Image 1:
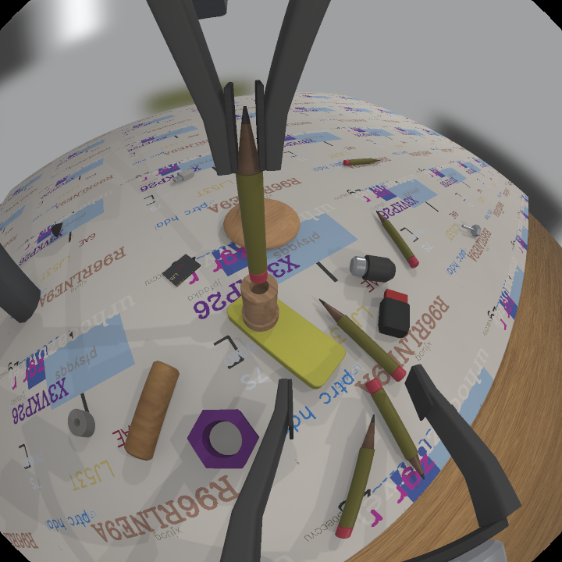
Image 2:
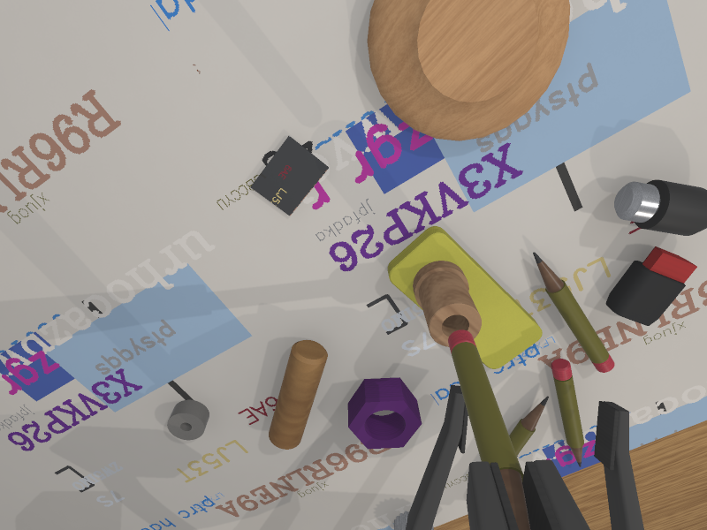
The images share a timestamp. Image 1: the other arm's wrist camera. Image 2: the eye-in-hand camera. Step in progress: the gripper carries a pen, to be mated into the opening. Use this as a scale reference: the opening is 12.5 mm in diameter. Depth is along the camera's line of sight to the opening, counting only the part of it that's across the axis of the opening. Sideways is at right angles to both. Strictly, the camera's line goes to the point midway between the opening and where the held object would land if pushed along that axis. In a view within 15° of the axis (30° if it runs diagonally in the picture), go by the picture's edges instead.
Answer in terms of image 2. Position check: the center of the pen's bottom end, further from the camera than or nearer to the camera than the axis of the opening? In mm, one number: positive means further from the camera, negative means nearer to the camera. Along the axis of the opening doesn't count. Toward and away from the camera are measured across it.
0.2
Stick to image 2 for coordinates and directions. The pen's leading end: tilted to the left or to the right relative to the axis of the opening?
Right
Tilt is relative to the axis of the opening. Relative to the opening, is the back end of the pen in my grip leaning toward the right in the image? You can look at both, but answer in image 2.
No
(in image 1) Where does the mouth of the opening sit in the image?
(259,286)
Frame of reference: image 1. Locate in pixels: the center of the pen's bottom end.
(258,277)
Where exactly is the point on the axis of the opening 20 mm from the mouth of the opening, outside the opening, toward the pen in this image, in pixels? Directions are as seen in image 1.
(258,265)
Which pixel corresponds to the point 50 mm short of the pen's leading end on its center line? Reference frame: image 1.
(252,209)
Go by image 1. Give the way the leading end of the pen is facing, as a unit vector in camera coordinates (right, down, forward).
[-0.01, 0.59, 0.81]
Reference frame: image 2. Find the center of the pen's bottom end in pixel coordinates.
(460,338)
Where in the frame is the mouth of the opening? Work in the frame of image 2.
(455,326)
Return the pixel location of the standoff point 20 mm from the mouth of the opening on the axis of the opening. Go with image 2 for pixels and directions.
(466,353)
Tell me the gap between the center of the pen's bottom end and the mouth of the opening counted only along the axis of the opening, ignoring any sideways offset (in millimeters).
9.2 mm
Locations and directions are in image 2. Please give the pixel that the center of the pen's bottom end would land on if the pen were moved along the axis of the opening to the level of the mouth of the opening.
(455,326)
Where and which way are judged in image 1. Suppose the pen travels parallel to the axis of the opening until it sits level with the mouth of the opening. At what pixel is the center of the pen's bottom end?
(259,286)
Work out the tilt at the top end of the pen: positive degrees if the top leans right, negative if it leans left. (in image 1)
-2°
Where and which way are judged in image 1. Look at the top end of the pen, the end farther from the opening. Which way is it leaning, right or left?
Left
